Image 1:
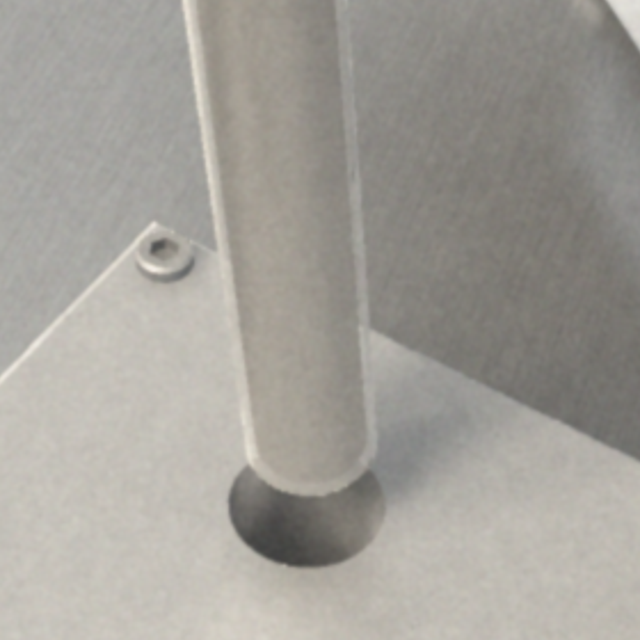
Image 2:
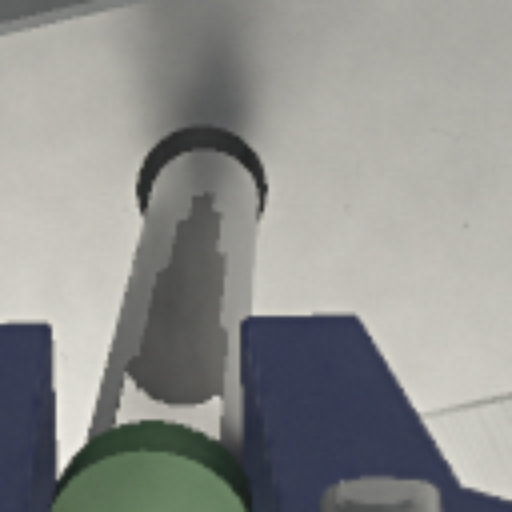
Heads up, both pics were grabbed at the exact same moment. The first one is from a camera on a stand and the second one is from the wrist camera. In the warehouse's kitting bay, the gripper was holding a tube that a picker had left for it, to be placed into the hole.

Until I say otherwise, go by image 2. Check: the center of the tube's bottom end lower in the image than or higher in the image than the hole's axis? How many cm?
Higher, 0.04 cm
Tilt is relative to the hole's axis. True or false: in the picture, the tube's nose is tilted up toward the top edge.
True
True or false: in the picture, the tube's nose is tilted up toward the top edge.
True
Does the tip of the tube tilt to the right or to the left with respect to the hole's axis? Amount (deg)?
Right, 4.3 deg
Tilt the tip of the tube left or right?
Left
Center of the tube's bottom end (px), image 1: (312, 450)
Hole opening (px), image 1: (306, 504)
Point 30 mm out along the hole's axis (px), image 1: (315, 304)
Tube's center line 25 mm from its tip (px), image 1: (294, 273)
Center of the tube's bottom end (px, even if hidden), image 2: (204, 200)
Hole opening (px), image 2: (202, 190)
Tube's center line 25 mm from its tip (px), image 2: (195, 258)
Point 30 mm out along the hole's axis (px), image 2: (210, 241)
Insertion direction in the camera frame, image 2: [-0.04, -0.27, 0.96]
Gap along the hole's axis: 0.86 cm
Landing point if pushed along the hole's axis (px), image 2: (202, 187)
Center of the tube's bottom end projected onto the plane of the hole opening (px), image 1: (310, 502)
